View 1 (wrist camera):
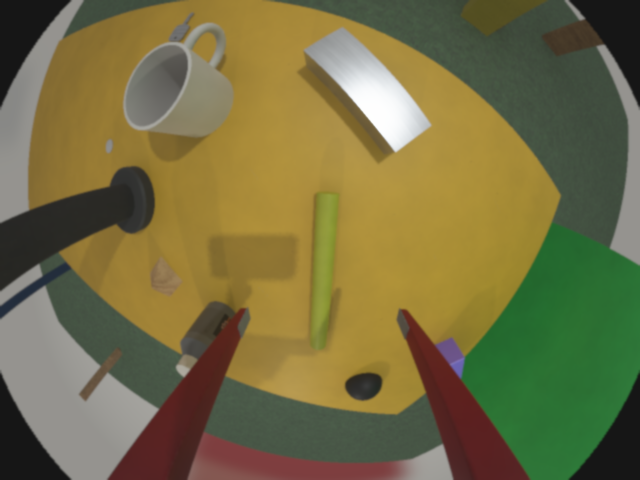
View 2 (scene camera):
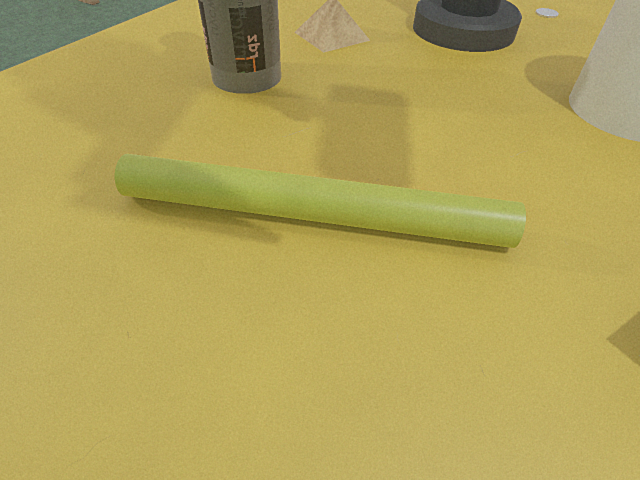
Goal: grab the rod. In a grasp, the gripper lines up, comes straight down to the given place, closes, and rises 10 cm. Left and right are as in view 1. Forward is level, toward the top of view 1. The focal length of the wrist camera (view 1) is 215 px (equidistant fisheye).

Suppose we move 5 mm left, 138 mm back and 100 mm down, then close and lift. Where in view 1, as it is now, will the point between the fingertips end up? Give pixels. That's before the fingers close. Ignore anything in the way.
(318, 348)

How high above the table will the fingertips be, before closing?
21 mm

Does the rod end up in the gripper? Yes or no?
No

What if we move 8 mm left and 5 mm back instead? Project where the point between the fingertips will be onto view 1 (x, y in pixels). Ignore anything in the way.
(308, 323)

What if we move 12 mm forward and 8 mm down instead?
(323, 291)

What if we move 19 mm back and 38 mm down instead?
(323, 303)

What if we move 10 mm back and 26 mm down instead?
(324, 304)
